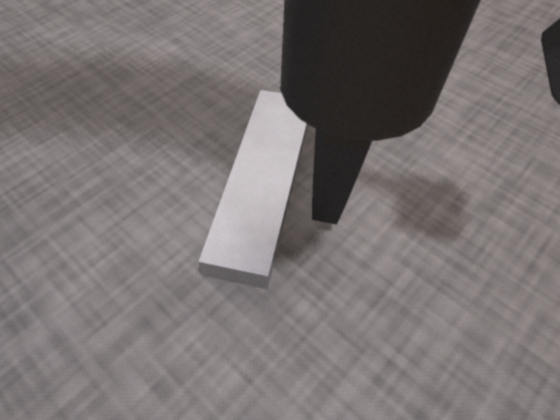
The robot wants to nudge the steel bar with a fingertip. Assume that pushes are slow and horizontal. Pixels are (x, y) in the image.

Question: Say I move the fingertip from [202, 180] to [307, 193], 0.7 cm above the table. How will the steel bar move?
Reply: It slides, and turns counterclockwise by about 30° (seen from above).
